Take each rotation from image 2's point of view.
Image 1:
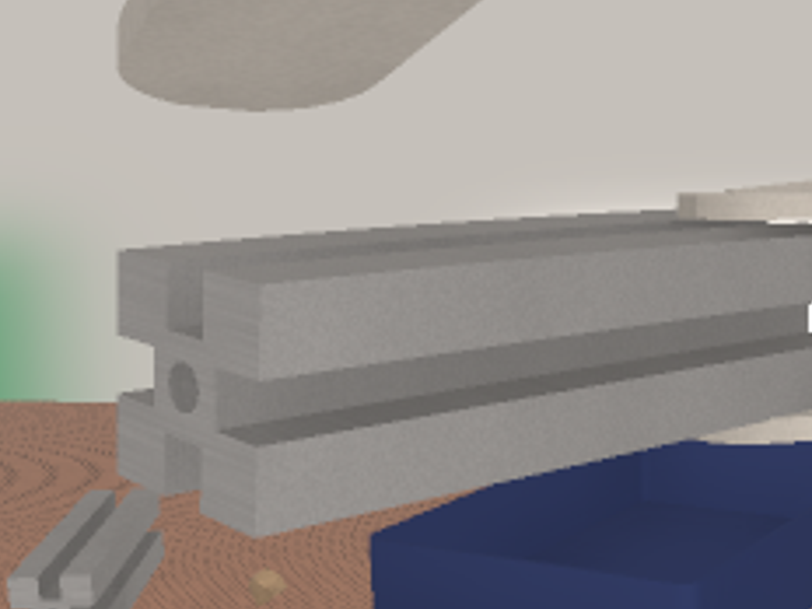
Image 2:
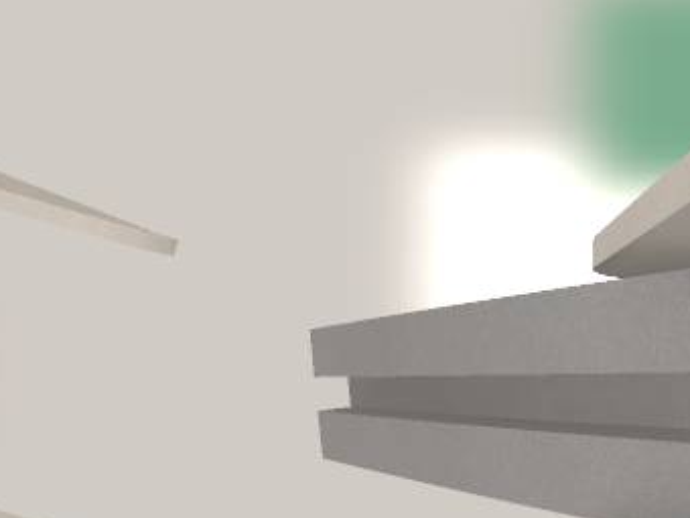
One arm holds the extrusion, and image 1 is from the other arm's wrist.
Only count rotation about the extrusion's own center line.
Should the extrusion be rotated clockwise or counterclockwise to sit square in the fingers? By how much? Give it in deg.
clockwise, 7 degrees

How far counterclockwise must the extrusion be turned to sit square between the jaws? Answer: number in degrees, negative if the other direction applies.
-7
